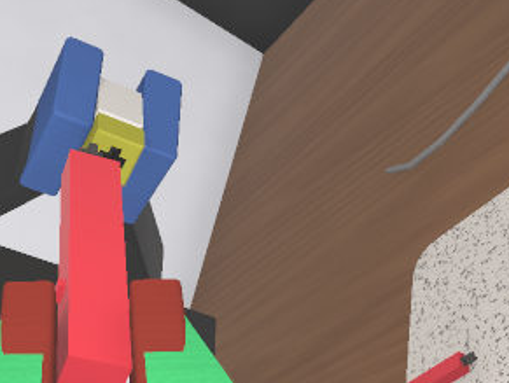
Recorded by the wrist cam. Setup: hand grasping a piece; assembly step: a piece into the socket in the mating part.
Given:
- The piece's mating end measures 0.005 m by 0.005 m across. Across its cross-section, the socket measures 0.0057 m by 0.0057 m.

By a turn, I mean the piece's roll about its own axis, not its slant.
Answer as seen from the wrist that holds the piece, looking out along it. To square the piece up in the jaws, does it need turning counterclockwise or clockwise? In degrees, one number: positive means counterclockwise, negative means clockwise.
+18
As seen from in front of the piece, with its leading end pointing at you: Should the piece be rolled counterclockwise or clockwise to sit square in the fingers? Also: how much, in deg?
clockwise, 18°
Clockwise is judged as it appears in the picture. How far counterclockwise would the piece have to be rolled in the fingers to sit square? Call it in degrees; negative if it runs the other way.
+18
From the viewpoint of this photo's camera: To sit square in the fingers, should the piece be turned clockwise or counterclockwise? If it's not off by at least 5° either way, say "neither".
counterclockwise
